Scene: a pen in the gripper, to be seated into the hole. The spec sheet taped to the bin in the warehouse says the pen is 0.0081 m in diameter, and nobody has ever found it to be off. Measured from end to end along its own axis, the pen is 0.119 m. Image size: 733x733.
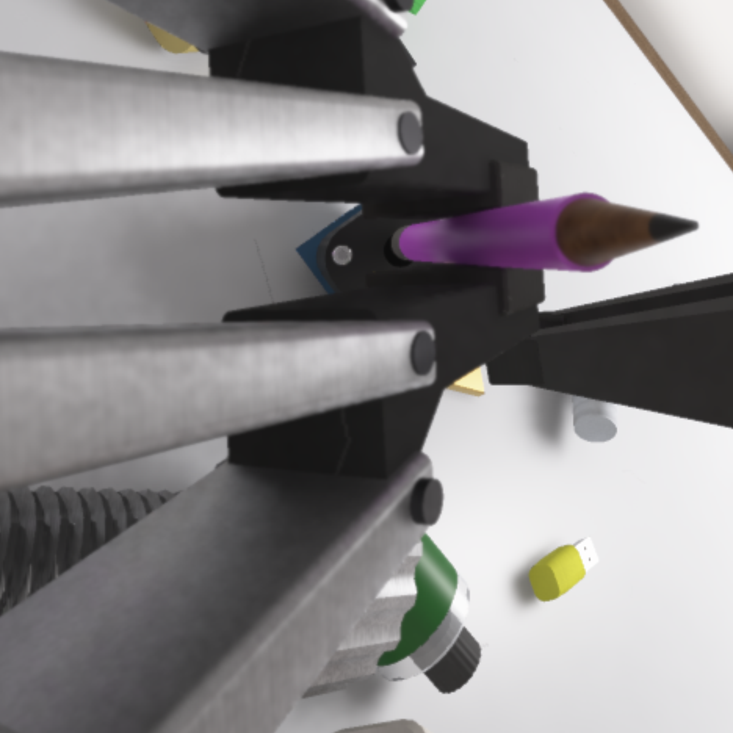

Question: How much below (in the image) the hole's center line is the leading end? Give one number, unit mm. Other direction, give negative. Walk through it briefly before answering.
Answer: Leading end at (407, 243), hole at (400, 250)
Gap along the axis ≈ 10.3 mm
Pushed straight in, it lands at (400, 243)
Its miss has a component of 6.7 px toward the top of the picture
Scale that way ≈ 3.96 px/mm
Offset = 6.7 / 3.96 = 1.7 mm
Answer: -1.7
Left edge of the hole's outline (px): (383, 250)
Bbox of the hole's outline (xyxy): [383, 233, 417, 267]
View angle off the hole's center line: 10°
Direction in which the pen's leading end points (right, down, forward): [-0.27, 0.05, 0.96]
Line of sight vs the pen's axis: 10°
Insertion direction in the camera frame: [-0.27, 0.05, 0.96]
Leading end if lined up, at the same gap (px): (408, 250)
